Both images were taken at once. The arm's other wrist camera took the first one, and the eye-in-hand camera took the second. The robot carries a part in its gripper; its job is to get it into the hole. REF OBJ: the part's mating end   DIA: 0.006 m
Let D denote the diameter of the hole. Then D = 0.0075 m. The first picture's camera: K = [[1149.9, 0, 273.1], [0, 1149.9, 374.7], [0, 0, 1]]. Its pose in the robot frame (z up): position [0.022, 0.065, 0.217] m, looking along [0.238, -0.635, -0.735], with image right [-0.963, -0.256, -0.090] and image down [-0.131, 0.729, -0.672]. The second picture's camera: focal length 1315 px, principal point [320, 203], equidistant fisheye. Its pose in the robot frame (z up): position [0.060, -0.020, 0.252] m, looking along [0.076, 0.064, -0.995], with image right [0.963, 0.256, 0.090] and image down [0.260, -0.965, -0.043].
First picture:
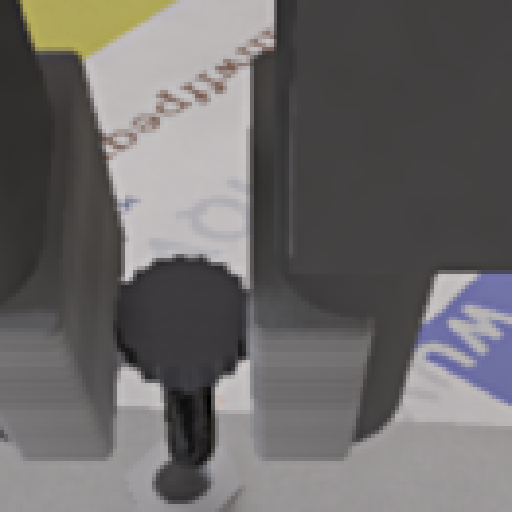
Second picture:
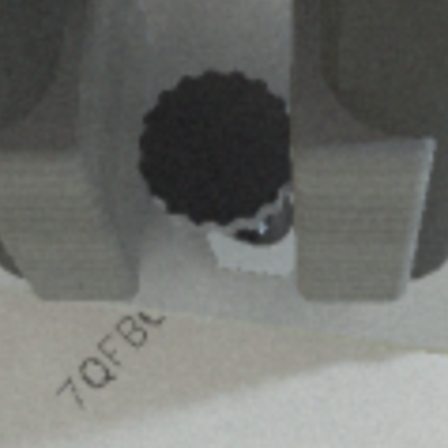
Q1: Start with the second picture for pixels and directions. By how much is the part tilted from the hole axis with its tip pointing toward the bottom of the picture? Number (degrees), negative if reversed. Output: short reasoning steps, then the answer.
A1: Tip at [246, 217]
20 mm back along its center line: [227, 172]
If it were straight, that would be at [253, 210]
The difference has a component of 38.1 px toward the top of the picture
At about 10.63 px/mm, that's 38.1 / 10.63 = 3.6 mm
Its rear end leans asin(3.6 / 20) = 10° that way, so its tip points toward the bottom of the picture
Answer: 10
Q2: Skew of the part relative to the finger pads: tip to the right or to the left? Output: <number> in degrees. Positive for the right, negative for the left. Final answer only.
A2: 2
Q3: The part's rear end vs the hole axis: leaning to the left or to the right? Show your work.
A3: Tip at [246, 217]
20 mm back along its center line: [227, 172]
If it were straight, that would be at [253, 210]
The difference has a component of 25.8 px to the left
At about 10.63 px/mm, that's 25.8 / 10.63 = 2.4 mm
Its rear end leans asin(2.4 / 20) = 7° that way, so its tip points to the right
Answer: Left
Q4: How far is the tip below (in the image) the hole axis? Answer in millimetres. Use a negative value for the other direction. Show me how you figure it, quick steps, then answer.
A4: Tip at [246, 217], hole at [261, 213]
Gap along the axis ≈ 5.4 mm
Pushed straight in, it lands at [244, 218]
Its miss has a component of 4.8 px toward the bottom of the picture
Scale that way ≈ 8.84 px/mm
Offset = 4.8 / 8.84 = 0.5 mm
Answer: 0.5
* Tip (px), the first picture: [192, 449]
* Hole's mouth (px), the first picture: [183, 480]
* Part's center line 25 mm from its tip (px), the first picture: [185, 333]
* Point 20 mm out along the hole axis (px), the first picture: [156, 372]
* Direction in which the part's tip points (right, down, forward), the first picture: [-0.03, 0.53, 0.85]
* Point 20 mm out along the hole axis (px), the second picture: [270, 206]
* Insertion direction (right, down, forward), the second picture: [-0.09, 0.04, 1.00]
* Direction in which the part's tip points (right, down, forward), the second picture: [0.03, 0.22, 0.97]
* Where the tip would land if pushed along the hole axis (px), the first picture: [198, 475]
